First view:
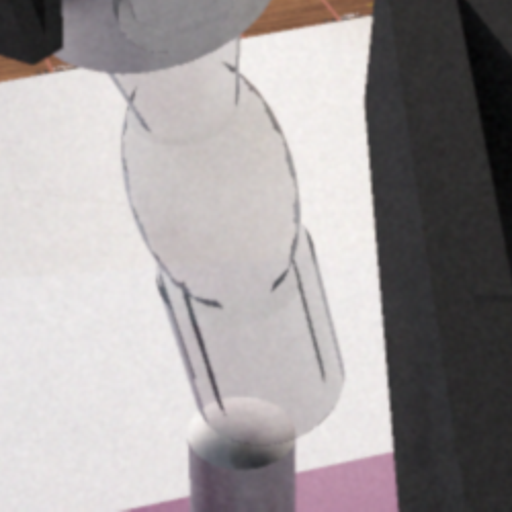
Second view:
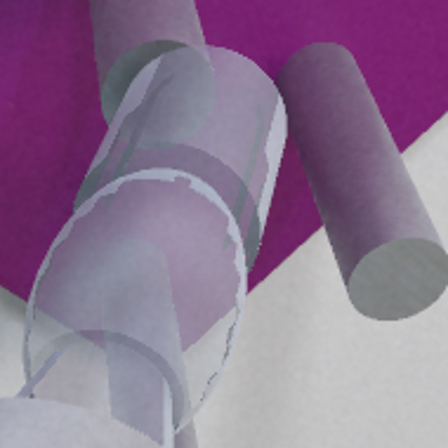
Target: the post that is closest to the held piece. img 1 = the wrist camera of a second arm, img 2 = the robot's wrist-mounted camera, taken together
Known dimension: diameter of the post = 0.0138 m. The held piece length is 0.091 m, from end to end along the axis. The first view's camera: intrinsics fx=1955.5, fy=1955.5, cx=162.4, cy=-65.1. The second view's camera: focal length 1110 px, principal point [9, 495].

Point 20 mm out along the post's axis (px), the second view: [175, 184]

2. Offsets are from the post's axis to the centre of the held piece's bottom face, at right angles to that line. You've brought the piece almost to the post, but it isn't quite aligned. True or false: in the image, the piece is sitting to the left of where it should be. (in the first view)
False

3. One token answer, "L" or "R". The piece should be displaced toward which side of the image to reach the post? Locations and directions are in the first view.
L
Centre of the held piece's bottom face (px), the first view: [269, 382]
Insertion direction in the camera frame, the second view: [0.00, -0.72, 0.69]
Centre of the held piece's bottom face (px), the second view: [202, 127]
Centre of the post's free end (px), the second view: [158, 96]
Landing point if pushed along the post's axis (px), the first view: [269, 416]

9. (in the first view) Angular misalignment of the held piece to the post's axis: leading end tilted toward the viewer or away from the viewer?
Away

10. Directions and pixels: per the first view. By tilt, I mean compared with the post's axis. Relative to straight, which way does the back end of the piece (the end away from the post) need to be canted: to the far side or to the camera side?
Far side
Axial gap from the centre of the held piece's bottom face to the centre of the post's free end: 5 mm
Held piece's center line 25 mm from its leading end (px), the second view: [161, 239]
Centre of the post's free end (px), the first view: [241, 432]
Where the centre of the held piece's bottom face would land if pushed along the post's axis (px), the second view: [196, 105]
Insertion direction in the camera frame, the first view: [0.03, 0.90, 0.44]
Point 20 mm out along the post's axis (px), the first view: [239, 305]

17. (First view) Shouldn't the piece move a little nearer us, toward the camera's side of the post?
Yes

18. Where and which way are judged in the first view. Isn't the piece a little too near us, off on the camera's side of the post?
No

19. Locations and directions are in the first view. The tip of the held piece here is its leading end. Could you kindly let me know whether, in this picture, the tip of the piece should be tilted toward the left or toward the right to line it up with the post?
The tip should be tilted toward the left.

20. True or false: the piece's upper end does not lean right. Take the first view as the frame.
true
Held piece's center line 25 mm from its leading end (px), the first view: [231, 252]

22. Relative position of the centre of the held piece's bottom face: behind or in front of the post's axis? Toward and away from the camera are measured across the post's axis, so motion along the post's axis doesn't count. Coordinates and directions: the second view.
Behind

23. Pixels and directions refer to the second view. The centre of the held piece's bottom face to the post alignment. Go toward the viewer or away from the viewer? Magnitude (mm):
2 mm toward
